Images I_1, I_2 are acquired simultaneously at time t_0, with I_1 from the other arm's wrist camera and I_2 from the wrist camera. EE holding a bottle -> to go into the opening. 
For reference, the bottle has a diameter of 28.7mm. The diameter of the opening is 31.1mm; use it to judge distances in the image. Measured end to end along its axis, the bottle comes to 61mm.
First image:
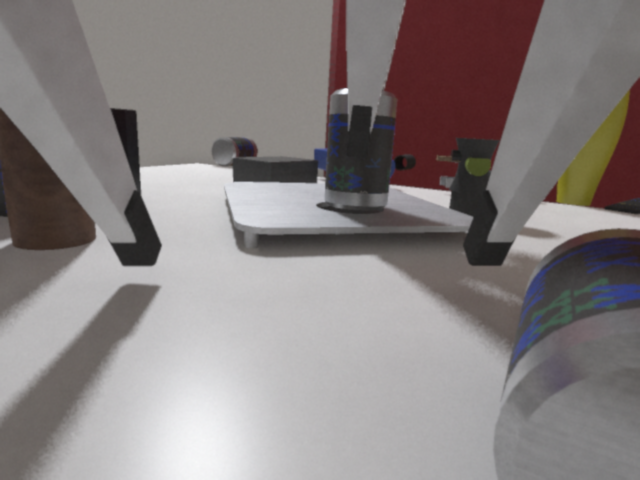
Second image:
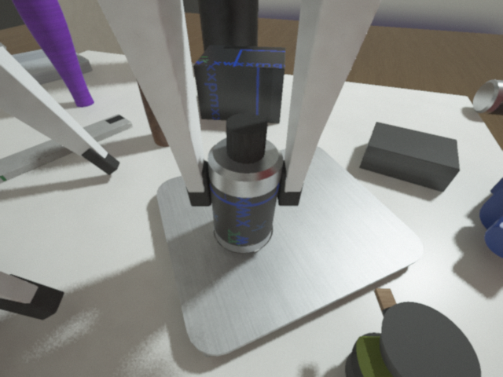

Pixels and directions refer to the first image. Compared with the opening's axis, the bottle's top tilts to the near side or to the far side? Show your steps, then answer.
If it were straight, the bottle would be seen about 80° from end-on
It's seen about 82° from end-on
Its top leans 82 - 80 = 2° to the far side, so its bottom points to the near side
So: Far side
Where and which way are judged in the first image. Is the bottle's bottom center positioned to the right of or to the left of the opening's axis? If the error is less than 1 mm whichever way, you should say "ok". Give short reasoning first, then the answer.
Bottom at [355, 206], opening at [350, 207]
Gap along the axis ≈ 0.7 mm
Pushed straight in, it lands at [355, 207]
Its miss has a component of 5.3 px right
Scale that way ≈ 2.2 px/mm
Offset = 5.3 / 2.2 = 2.4 mm
So: Right
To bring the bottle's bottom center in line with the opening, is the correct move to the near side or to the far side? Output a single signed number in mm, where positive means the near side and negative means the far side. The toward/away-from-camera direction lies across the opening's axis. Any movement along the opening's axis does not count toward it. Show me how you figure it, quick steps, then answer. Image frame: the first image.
The first image: bottom at [355, 206], opening at [350, 207]
The second image: bottom at [242, 230], opening at [243, 227]
Let g be the gap along the axis, d the offset away from the first image's camera, and s the offset to the right in the first image
s ≈ 2.4 mm
In the first image it looks 0.6 mm out along the axis: 0.98 g + 0.18 d = 0.6
In the second image it looks -0.3 mm across the axis (right is positive): 1.0 d + 0.01 s = -0.3
Solving: g = 0.7 mm, d = -0.3 mm
So: -0.3
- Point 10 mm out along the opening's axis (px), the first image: [351, 185]
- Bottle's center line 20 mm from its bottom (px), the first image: [358, 161]
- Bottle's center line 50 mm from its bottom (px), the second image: [245, 149]
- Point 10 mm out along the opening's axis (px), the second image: [242, 214]
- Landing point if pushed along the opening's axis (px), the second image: [242, 231]
